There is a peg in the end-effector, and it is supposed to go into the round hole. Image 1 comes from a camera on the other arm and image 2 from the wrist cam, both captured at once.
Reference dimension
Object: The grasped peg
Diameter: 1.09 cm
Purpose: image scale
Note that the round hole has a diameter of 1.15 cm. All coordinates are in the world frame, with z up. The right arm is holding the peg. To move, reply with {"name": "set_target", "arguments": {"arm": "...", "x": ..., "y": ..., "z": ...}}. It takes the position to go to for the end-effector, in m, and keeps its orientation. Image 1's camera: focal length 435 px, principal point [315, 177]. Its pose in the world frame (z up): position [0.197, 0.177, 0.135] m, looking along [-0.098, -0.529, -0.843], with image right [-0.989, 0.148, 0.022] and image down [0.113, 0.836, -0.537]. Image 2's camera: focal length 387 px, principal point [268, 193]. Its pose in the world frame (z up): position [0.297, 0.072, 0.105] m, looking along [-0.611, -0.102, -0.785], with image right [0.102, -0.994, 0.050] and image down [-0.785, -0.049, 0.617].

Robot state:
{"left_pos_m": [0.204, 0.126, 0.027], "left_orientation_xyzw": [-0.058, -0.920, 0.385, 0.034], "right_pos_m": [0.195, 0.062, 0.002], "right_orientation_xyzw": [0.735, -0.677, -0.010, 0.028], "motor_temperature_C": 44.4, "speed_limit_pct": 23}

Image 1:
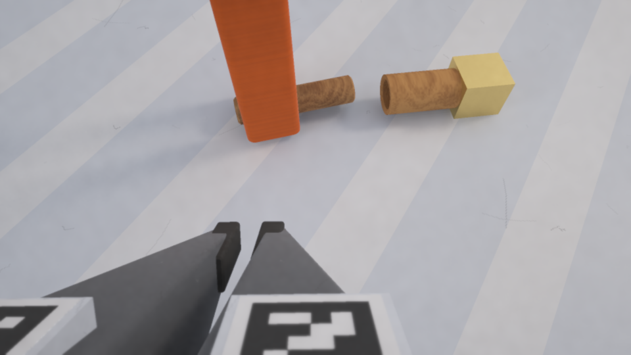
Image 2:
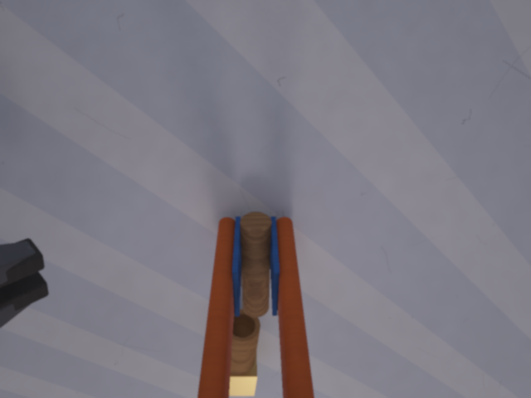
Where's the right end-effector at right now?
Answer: [0.195, 0.062, 0.002]
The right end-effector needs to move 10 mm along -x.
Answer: {"name": "set_target", "arguments": {"arm": "right", "x": 0.185, "y": 0.062, "z": 0.002}}
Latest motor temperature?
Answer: 44.4 C
